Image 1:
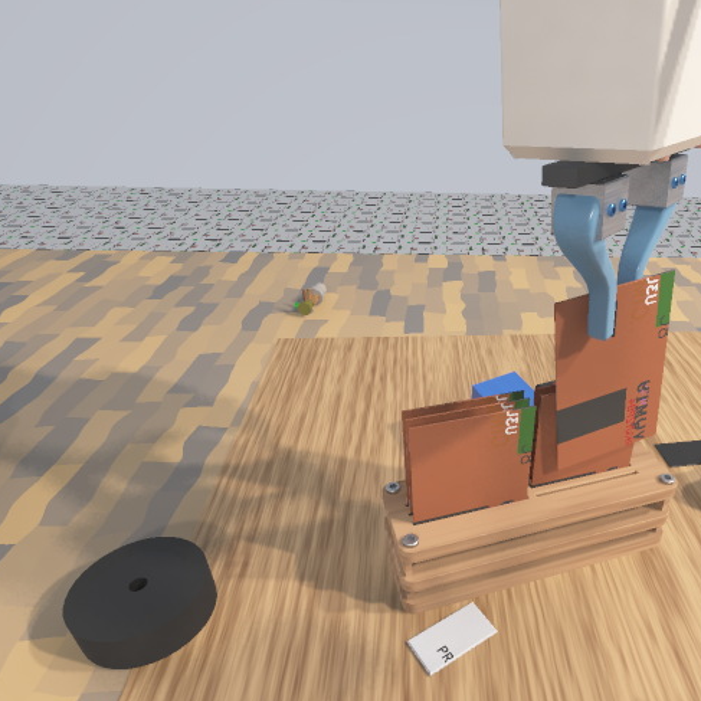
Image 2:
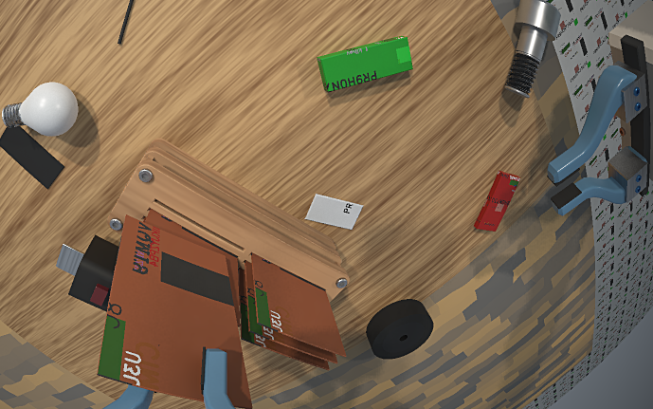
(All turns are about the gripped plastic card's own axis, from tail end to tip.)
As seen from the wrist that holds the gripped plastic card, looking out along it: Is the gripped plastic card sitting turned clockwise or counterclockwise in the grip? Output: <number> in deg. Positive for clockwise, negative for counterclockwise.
31
